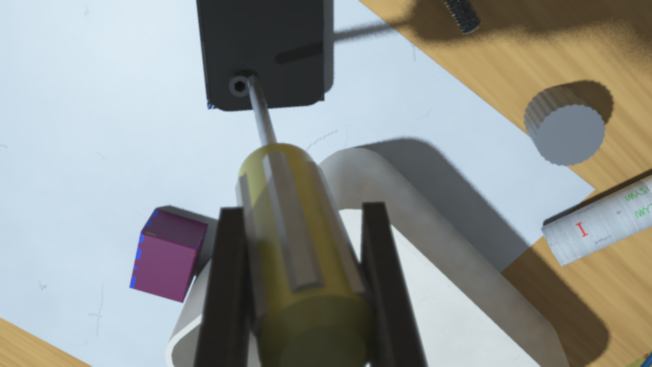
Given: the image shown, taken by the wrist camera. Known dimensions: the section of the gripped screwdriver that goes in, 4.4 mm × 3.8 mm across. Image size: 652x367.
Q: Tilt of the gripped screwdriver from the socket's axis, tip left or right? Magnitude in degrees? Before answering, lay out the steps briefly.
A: Tip at x=253, y=80
50 mm back along its center line: x=267, y=138
If it were straight, that would be at x=267, y=138
The difference has a component of 0.1 px right
At about 3.71 px/mm, that's 0.1 / 3.71 = 0.0 mm
Its back end leans asin(0.0 / 50) = 0° that way
Answer: 0 degrees
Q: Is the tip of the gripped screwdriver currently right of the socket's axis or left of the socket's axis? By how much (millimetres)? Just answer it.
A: right, 5.0 mm
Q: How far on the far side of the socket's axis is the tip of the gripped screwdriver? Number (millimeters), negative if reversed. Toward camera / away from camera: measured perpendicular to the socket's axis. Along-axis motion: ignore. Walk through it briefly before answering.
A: Tip at x=253, y=80, socket at x=240, y=86
Gap along the axis ≈ 10.5 mm
Pushed straight in, it lands at x=251, y=71
Its miss has a component of 12.7 px closer to the camera
Scale that way ≈ 2.7 px/mm
Offset = 12.7 / 2.7 = 4.7 mm
Answer: -4.7
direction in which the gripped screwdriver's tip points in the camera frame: [-0.19, -0.46, 0.87]
